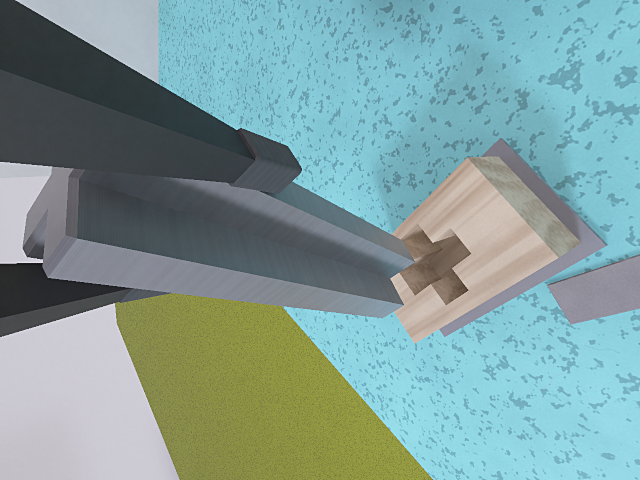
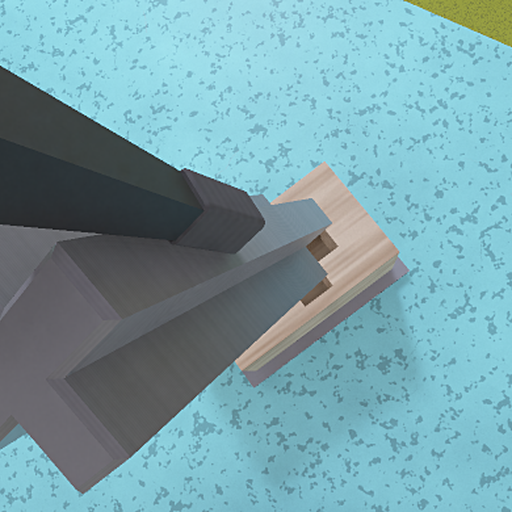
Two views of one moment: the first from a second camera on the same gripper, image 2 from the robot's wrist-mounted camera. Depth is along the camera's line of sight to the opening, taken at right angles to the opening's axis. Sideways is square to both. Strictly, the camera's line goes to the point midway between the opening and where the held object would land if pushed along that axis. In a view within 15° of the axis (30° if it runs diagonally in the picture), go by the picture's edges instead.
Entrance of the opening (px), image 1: (431, 263)
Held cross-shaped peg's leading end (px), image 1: (375, 274)
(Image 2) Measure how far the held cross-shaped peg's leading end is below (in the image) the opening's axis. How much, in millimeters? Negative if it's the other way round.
4
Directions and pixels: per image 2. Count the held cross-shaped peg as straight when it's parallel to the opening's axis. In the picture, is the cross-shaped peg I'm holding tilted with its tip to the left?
No
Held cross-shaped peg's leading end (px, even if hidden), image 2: (285, 243)
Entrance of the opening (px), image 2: (291, 260)
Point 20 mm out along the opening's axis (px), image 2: (286, 249)
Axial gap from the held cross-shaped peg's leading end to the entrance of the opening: 42 mm
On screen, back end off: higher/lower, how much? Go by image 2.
Lower, 23°
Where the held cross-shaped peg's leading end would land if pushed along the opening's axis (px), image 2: (297, 268)
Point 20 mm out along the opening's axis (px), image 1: (409, 272)
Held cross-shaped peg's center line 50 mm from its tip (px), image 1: (305, 252)
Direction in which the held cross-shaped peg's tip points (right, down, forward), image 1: [0.61, 0.23, 0.76]
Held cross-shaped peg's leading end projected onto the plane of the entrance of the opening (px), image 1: (426, 256)
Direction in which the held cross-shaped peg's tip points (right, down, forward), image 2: [0.29, -0.28, 0.91]
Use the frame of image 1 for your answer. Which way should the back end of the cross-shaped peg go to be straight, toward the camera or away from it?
Away from the camera, by 19°.
